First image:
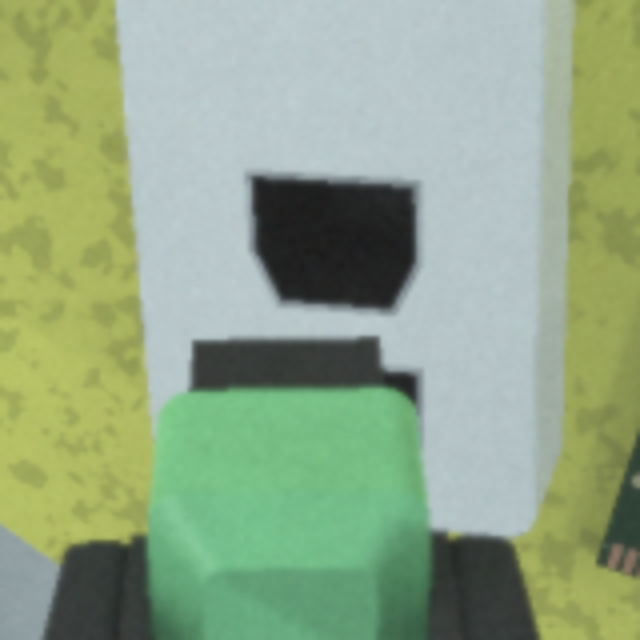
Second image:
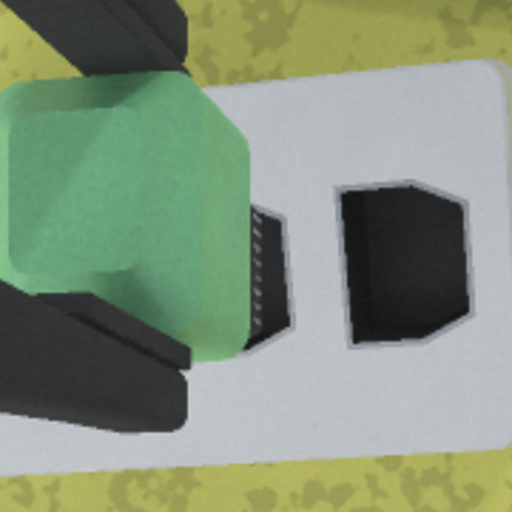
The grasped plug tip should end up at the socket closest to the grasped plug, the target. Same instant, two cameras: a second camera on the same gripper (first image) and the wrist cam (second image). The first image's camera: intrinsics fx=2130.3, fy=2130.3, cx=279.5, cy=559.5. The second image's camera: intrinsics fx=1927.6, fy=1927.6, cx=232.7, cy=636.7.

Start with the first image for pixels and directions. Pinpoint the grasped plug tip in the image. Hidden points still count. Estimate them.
(287,403)
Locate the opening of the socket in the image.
(334,244)
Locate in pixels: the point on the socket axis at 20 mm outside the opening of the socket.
(285,316)
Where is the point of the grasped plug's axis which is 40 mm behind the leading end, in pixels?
(290,616)
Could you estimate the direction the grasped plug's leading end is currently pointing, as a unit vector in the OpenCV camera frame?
[0.00, -0.52, 0.85]
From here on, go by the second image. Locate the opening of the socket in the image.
(228,278)
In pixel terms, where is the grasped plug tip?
(195,276)
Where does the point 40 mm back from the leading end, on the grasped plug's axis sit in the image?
(82,197)
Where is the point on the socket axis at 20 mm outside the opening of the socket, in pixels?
(188,296)
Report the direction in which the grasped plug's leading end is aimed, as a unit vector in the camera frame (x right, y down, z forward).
[0.24, 0.00, 0.97]
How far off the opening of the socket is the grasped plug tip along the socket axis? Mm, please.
31.5 mm
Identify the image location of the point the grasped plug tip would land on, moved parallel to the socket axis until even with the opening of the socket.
(257,249)
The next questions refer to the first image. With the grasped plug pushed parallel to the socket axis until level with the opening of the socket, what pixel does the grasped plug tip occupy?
(363,280)
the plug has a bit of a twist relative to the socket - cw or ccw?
cw
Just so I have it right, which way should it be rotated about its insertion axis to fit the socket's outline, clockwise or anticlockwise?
Anticlockwise
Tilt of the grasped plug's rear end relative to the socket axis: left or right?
right
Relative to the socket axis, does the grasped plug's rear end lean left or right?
right
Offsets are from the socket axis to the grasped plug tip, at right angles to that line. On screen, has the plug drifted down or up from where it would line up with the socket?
Down
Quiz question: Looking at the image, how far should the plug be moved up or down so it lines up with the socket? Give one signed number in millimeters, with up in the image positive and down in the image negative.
+4.1 mm
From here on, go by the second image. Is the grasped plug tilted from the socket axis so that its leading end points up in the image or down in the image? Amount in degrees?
down, 16°
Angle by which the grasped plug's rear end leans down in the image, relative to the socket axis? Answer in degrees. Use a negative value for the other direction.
-16
